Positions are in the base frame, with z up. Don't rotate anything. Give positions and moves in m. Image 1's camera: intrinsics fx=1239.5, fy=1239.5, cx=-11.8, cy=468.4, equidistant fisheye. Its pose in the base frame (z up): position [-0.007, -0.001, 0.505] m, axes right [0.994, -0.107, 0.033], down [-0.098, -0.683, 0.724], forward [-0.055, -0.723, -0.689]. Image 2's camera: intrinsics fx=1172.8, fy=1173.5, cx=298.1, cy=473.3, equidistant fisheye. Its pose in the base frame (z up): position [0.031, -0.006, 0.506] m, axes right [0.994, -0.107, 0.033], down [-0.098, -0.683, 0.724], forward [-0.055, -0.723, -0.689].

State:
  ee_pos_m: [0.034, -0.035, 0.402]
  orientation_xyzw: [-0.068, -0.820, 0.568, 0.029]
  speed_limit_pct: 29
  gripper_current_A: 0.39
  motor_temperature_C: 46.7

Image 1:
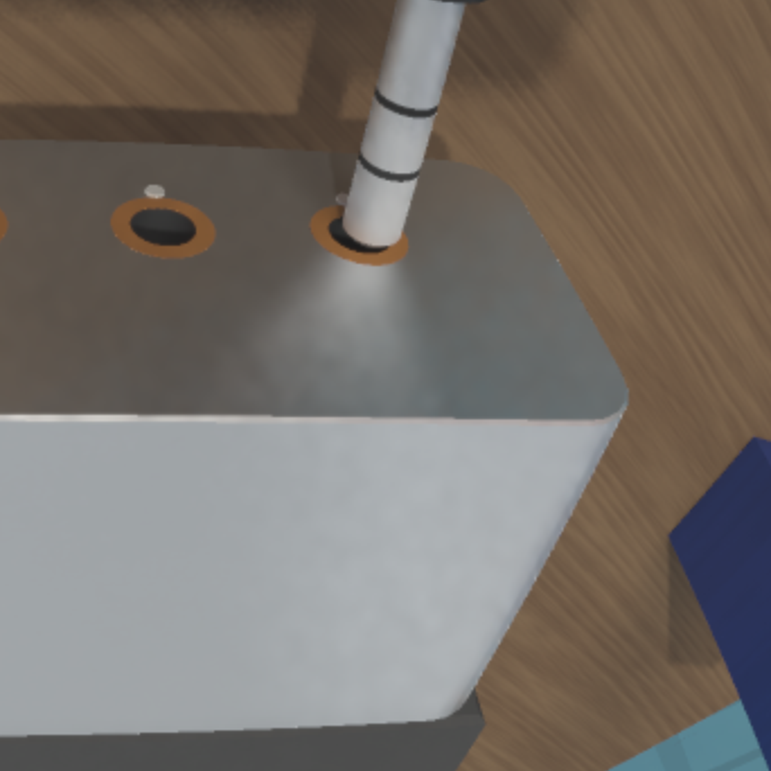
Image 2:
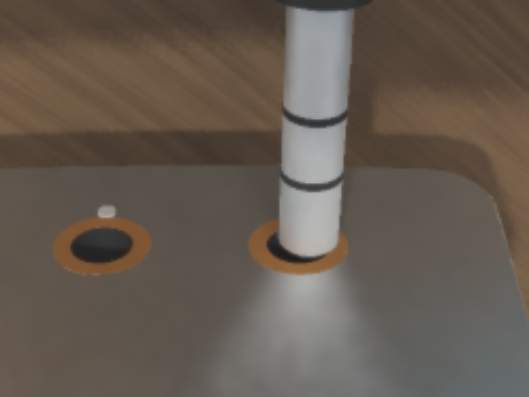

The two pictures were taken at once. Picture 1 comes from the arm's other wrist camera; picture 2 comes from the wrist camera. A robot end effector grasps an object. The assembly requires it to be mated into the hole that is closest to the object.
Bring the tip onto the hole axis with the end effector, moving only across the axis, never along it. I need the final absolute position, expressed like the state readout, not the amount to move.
[0.033, -0.035, 0.402]
